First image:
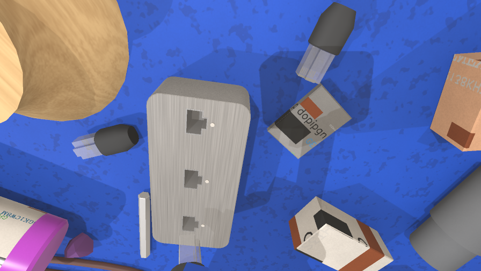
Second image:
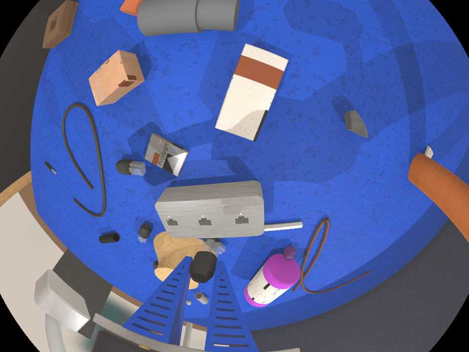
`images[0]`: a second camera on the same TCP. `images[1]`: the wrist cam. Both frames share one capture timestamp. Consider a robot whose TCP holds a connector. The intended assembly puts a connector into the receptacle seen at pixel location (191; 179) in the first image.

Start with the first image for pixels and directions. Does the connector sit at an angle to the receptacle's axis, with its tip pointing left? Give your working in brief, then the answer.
Tip at [186, 243]
10 mm back along its center line: [187, 263]
If it were straight, that would be at [182, 264]
The difference has a component of 4.9 px right
At about 2.43 px/mm, that's 4.9 / 2.43 = 2.0 mm
Its rear end leans asin(2.0 / 10) = 12° that way, so its tip points left
=> yes

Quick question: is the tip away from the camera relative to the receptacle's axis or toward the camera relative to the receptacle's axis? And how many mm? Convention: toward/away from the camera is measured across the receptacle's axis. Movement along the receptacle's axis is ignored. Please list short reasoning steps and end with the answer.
The first image: tip at [186, 243], receptacle at [191, 179]
The second image: tip at [212, 244], receptacle at [204, 222]
Let g be the gap along the axis, d the offset away from the first image's camera, and s the offset to the right in the first image
s ≈ 5.3 mm
In the first image it looks 27.8 mm out along the axis: 0.65 g + 0.76 d - 0.02 s = 27.8
In the second image it looks 15.1 mm out along the axis: 0.71 g - 0.2 d - 0.68 s = 15.1
Solving: g = 29.6 mm, d = 11.4 mm
=> away, 11.4 mm

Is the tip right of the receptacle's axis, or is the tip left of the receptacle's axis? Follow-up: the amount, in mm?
right, 5.3 mm

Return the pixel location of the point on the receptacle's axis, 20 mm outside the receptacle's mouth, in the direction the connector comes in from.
[183, 207]

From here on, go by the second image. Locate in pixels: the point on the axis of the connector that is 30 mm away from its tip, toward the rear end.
[200, 273]

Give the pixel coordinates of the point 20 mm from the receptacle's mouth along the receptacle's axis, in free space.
[200, 239]

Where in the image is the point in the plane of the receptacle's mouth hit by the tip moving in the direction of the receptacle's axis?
[217, 219]

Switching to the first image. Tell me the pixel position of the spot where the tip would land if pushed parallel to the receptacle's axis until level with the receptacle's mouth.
[196, 197]

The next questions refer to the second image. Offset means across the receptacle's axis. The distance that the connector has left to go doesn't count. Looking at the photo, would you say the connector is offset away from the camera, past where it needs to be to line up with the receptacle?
No

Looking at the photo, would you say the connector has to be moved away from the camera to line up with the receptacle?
Yes

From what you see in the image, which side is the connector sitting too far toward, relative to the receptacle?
The right
